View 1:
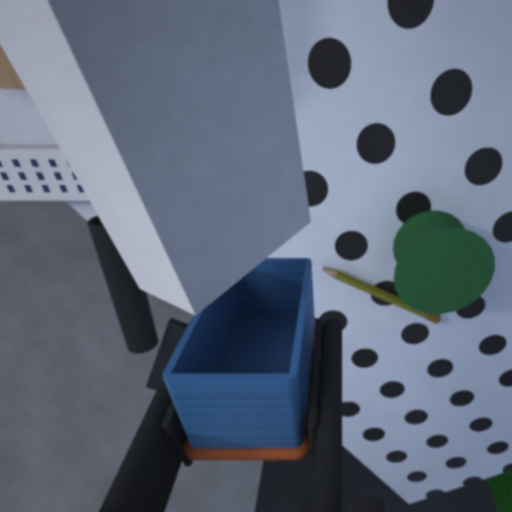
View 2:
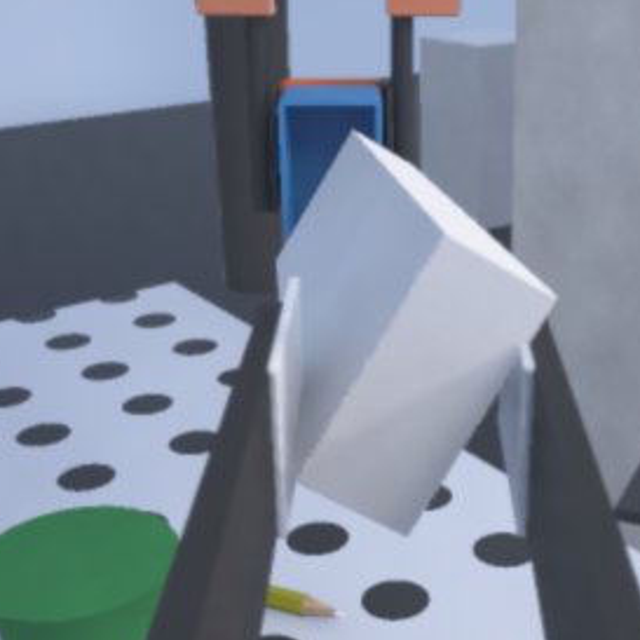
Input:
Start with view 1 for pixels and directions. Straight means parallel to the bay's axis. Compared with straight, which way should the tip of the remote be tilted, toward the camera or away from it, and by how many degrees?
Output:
Toward the camera, 3.9°
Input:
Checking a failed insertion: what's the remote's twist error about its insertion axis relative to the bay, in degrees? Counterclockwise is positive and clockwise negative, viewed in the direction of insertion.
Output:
-31.8°
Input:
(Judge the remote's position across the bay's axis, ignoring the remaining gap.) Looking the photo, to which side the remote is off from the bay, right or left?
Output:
Left
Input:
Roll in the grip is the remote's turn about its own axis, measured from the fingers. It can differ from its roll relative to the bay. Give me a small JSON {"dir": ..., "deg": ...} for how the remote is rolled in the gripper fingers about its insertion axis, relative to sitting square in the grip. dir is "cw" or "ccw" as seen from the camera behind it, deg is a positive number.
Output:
{"dir": "cw", "deg": 31.2}
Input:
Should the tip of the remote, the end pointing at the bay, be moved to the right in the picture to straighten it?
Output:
No
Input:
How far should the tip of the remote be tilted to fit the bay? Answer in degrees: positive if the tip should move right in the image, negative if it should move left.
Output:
-5.8°
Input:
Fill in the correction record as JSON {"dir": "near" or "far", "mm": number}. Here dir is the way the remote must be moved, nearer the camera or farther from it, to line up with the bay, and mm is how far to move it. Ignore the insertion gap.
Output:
{"dir": "near", "mm": 3}
